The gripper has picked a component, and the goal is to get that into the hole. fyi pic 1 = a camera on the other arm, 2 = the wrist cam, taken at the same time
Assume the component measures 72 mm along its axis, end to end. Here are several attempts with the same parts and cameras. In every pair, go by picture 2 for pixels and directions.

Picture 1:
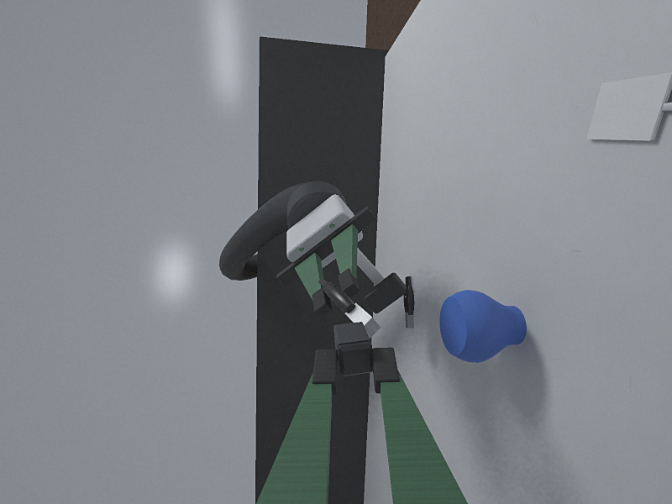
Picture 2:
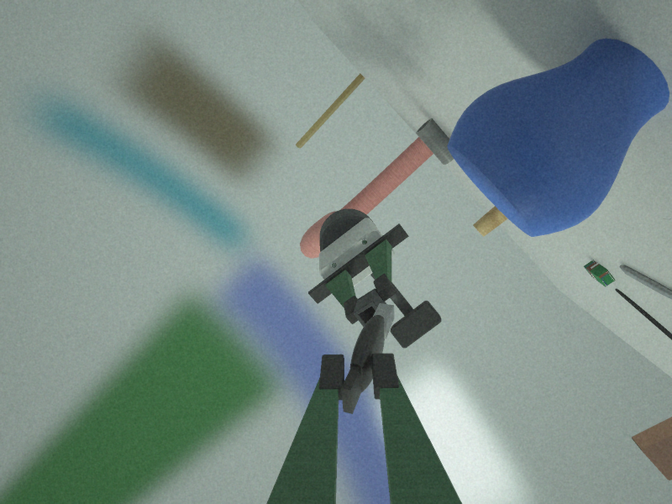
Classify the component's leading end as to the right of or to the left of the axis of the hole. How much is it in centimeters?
0.98 cm right
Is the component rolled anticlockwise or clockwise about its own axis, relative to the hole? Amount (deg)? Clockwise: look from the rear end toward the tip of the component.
35° clockwise
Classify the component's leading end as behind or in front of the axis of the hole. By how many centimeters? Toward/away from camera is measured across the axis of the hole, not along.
0.80 cm in front
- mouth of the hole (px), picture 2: [369, 316]

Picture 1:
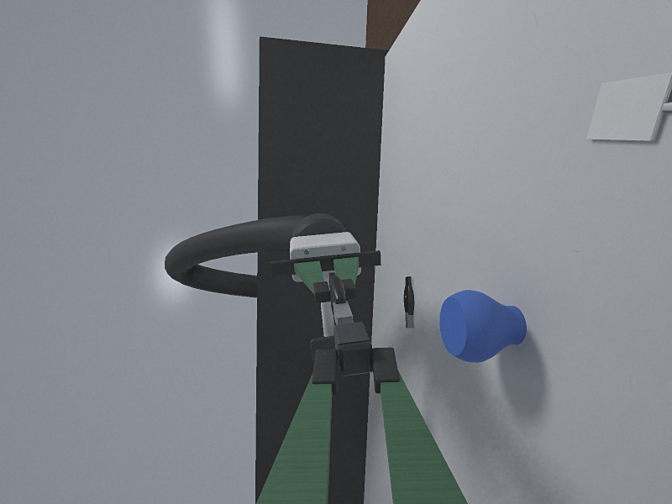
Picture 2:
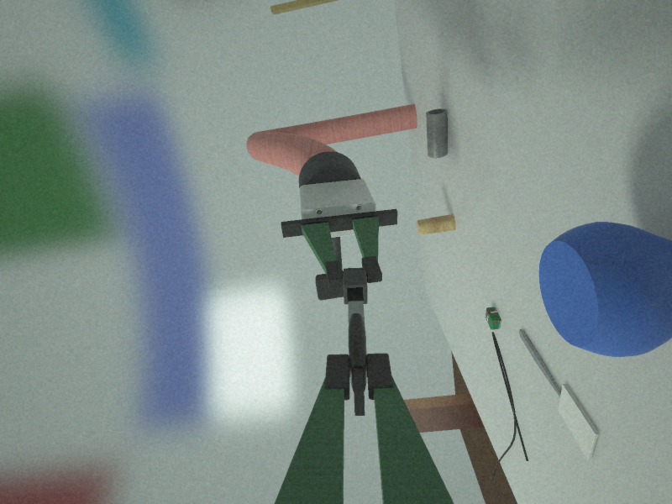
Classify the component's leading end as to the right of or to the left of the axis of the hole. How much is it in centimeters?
0.00 cm
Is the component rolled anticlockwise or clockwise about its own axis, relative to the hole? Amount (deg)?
0°
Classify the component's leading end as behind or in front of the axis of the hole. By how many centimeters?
0.00 cm
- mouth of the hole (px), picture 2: [355, 294]

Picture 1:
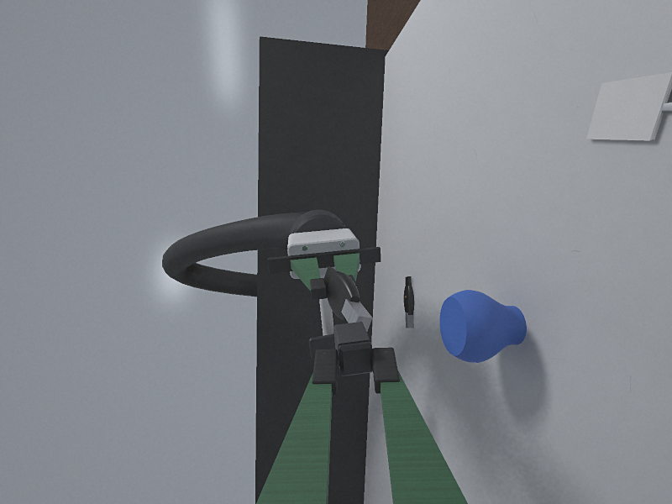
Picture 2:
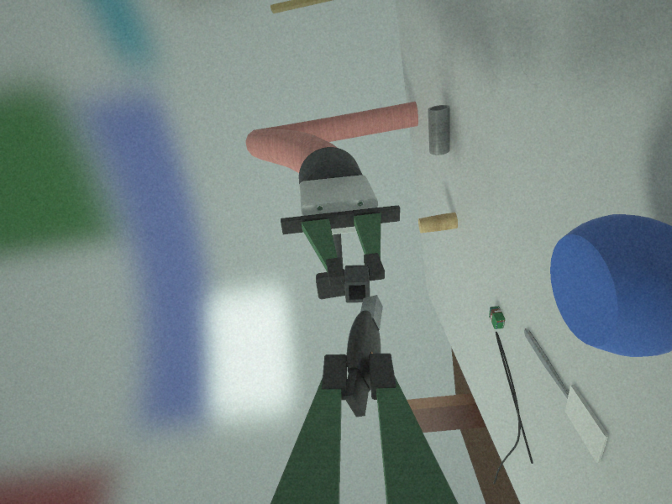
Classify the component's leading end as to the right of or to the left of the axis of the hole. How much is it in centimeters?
0.91 cm right
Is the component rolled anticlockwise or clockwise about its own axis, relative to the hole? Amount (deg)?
22° anticlockwise
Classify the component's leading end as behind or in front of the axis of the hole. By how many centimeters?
0.18 cm behind
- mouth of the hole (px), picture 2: [357, 292]
